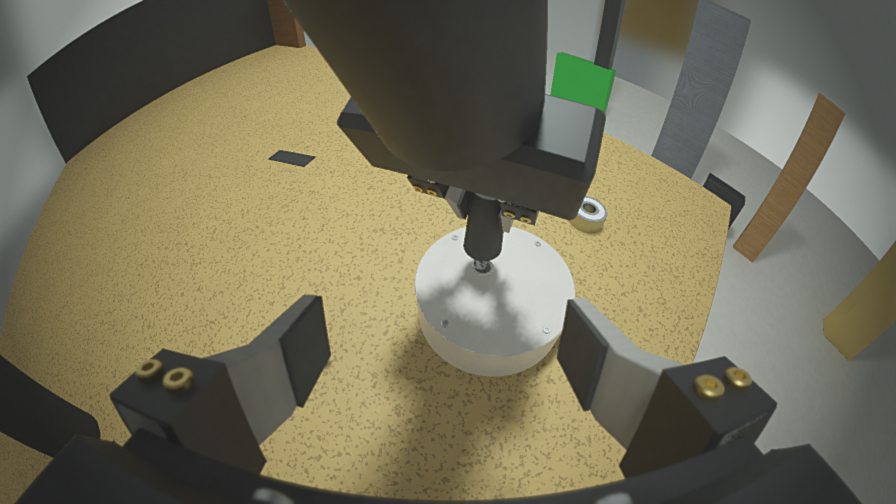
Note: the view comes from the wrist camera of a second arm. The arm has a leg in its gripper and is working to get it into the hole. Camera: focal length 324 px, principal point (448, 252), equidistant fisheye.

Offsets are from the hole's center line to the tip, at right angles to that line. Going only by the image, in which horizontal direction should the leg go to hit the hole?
Rightward
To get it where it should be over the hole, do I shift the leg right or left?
right
